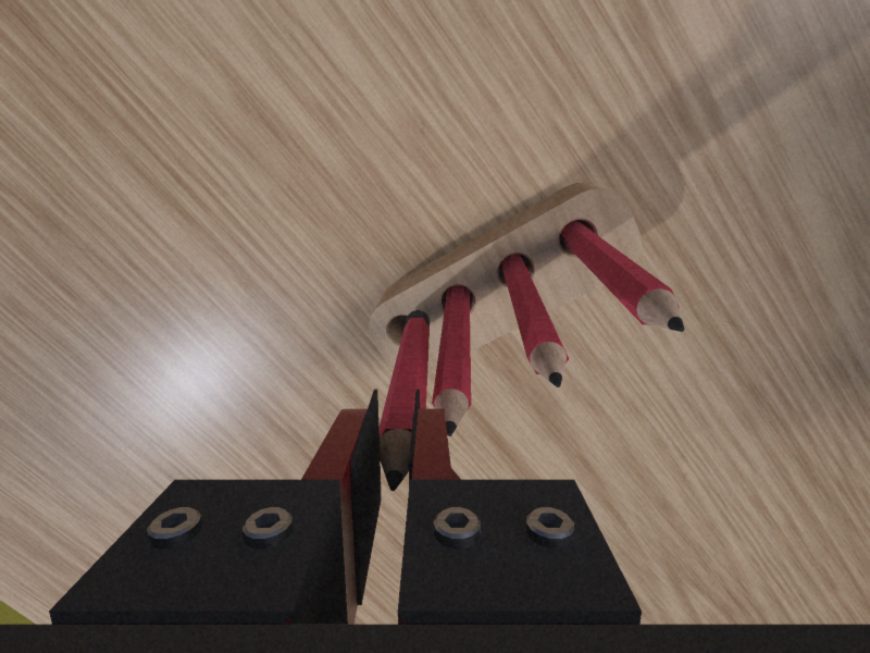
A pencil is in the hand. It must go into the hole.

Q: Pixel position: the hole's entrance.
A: (403, 330)
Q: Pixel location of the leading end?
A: (417, 321)
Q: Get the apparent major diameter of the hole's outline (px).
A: 32
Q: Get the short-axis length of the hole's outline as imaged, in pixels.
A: 29
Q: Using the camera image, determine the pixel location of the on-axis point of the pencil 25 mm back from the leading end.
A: (415, 340)
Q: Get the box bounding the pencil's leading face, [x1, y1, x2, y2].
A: [408, 312, 427, 330]
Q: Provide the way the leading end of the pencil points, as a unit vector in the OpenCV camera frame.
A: [0.00, -0.25, 0.97]
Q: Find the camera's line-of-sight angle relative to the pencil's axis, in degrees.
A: 14
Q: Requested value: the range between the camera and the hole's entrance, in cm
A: 17.3 cm
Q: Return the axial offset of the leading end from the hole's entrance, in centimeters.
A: 0.3
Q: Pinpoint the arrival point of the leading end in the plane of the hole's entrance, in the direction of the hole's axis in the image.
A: (418, 318)
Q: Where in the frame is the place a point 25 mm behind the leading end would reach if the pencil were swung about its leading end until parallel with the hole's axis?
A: (410, 350)
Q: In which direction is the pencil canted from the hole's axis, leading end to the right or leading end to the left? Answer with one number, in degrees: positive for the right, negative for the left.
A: -1
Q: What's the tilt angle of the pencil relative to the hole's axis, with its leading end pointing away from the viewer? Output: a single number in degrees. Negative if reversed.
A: 8
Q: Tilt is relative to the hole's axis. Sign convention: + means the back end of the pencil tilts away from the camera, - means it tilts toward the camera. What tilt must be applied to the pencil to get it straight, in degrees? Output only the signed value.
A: +8
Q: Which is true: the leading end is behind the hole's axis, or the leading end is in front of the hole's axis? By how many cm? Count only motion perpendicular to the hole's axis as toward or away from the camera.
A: 0.6 cm in front
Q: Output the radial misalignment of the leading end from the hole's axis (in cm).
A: 0.8
